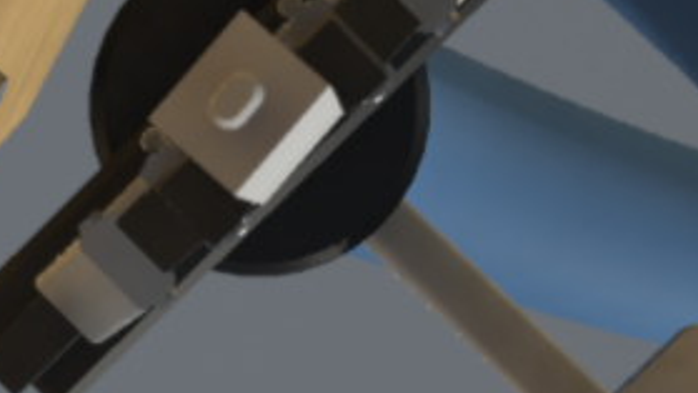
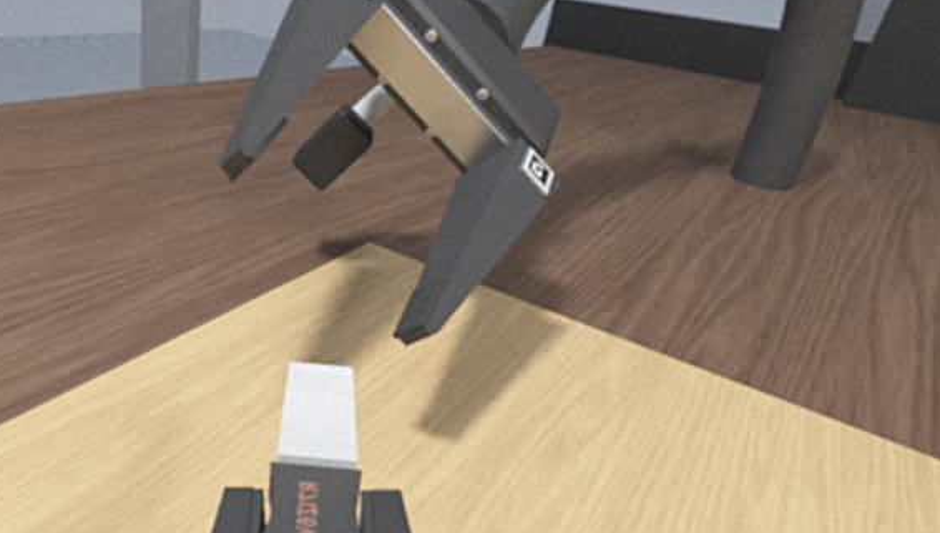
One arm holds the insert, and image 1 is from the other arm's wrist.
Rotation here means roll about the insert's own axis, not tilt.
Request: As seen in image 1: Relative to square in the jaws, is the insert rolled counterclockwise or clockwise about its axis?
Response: Counterclockwise
